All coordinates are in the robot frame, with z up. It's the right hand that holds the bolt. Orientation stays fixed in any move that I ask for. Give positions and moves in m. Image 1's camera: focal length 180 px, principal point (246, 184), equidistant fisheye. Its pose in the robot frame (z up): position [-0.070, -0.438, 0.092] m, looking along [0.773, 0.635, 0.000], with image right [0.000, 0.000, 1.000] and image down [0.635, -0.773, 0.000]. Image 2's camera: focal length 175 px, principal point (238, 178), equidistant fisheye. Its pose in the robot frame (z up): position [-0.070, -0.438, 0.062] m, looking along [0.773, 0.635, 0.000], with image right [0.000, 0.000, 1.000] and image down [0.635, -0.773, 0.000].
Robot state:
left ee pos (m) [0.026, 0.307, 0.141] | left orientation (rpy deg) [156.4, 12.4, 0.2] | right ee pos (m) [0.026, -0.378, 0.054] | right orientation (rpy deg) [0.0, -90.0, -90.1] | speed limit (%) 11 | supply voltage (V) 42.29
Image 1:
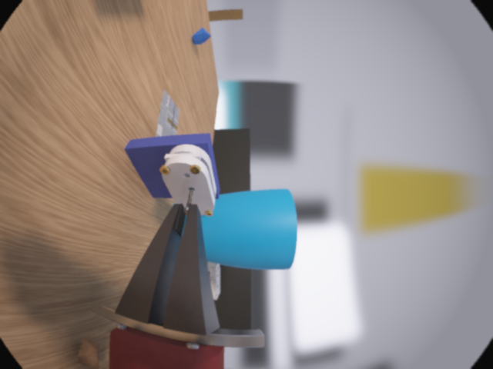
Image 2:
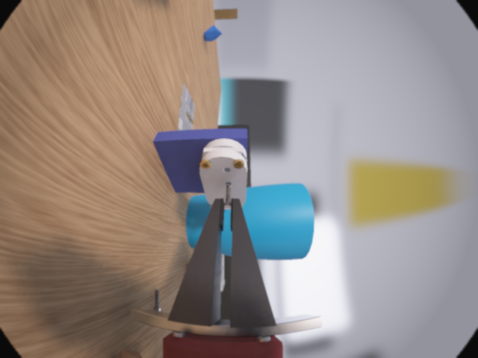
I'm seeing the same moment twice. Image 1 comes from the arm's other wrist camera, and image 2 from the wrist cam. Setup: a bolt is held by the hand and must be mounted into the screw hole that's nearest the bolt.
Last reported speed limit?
11%
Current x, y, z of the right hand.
[0.026, -0.378, 0.054]
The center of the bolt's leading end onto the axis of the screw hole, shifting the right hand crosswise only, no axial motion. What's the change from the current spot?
[0.000, 0.000, 0.000]
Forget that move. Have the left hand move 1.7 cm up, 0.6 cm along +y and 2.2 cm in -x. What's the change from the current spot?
[-0.022, 0.006, 0.017]
